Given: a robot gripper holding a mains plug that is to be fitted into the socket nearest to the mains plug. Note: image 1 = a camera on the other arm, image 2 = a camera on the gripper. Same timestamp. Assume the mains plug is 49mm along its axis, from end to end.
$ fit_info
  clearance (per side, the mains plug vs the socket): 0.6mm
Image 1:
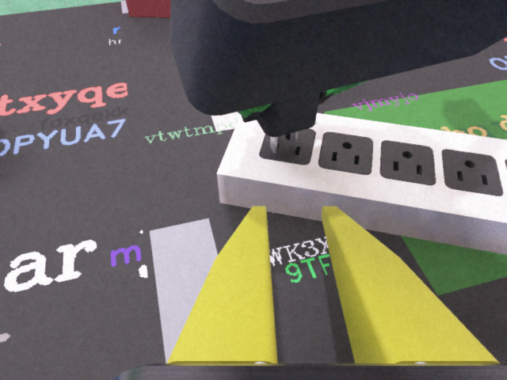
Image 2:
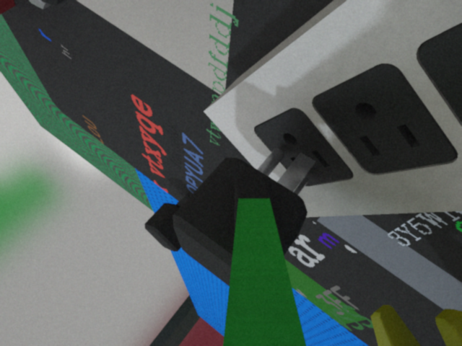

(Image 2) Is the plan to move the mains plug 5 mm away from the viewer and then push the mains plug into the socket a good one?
No. That move goes the wrong way. Twist the mains plug 34 deg clockwise, as seen from its back end. Shift the mains plug 5 mm toward the viewer. Then slide it straight in.
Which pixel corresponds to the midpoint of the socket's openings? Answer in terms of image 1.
(288, 143)
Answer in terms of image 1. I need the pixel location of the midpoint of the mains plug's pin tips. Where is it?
(279, 142)
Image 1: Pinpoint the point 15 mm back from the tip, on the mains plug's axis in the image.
(281, 122)
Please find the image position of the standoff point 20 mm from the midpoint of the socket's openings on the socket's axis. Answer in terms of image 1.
(290, 116)
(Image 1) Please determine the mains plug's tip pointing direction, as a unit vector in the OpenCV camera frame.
[0.00, 0.66, 0.75]
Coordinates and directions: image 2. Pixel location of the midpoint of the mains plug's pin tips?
(293, 159)
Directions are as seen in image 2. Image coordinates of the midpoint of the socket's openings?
(300, 151)
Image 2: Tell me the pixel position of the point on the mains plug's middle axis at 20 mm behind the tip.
(262, 198)
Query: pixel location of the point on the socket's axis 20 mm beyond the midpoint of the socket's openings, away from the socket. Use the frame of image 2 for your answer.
(269, 190)
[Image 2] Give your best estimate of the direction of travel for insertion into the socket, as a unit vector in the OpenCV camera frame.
[0.60, -0.69, 0.40]
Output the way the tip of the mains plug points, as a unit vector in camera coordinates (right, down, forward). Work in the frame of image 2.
[0.60, -0.69, 0.40]
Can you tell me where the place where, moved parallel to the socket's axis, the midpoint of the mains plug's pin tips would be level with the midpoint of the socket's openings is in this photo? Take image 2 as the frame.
(295, 157)
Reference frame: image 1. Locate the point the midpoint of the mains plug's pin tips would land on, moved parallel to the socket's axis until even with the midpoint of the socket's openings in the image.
(279, 143)
